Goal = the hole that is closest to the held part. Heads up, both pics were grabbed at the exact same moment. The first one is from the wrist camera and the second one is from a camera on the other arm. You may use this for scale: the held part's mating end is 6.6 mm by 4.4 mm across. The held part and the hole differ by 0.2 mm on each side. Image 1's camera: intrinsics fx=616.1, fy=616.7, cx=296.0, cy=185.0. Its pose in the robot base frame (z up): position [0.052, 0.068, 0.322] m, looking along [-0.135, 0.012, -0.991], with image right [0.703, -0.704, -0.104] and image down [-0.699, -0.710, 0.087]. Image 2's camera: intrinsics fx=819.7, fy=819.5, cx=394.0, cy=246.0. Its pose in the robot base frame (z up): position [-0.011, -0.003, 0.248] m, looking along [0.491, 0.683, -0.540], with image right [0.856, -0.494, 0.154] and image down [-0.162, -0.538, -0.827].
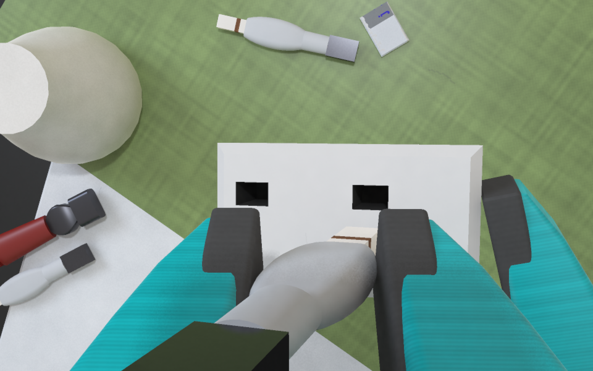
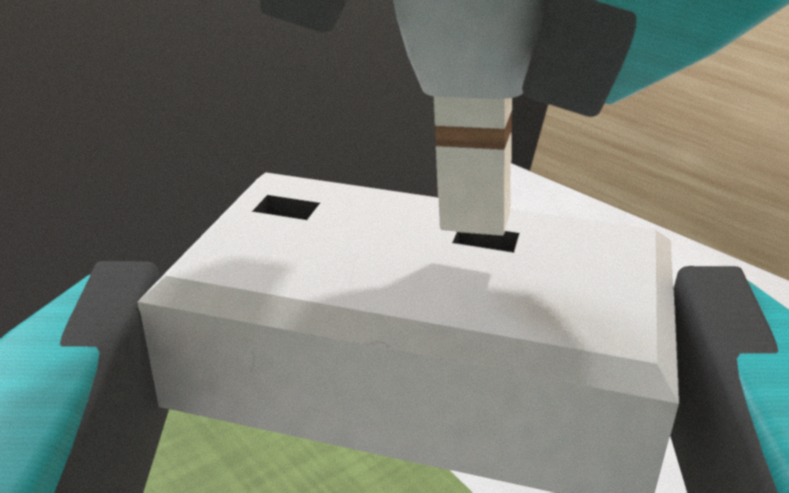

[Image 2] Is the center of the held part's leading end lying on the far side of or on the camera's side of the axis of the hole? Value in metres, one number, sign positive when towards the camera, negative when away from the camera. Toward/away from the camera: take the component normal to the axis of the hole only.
+0.0072
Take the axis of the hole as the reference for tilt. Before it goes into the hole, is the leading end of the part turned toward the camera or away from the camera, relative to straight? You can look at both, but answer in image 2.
away
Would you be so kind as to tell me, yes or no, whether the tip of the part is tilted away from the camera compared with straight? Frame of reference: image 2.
Yes
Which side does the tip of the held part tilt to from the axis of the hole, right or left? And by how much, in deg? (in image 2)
Right, 5°
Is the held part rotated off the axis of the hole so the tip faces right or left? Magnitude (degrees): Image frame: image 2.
Right, 5°
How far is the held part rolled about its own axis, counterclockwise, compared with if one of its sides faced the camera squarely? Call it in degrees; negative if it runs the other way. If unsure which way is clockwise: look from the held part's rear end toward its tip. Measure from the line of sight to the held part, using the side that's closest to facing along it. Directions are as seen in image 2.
-11
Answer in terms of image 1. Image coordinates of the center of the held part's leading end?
[363, 238]
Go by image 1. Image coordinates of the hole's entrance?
[370, 197]
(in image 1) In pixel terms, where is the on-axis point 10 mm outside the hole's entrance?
[363, 202]
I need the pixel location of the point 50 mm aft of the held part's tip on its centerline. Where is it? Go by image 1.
[269, 325]
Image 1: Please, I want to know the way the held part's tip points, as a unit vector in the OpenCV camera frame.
[0.32, -0.12, 0.94]
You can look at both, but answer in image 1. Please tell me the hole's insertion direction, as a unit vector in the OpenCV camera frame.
[0.24, -0.07, 0.97]
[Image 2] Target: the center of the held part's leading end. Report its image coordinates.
[475, 222]
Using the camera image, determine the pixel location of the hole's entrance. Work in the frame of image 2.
[486, 237]
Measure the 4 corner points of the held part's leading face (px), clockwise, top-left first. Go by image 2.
[448, 209], [510, 214], [504, 235], [439, 230]
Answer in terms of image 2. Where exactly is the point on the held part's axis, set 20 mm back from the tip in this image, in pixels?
[472, 33]
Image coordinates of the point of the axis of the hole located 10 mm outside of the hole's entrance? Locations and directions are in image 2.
[494, 158]
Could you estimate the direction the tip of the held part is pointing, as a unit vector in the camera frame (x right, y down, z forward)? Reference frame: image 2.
[0.07, 0.85, 0.52]
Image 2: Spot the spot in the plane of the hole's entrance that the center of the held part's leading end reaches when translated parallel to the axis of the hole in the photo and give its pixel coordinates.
[471, 269]
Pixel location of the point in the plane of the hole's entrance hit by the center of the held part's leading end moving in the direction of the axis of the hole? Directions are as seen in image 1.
[367, 234]
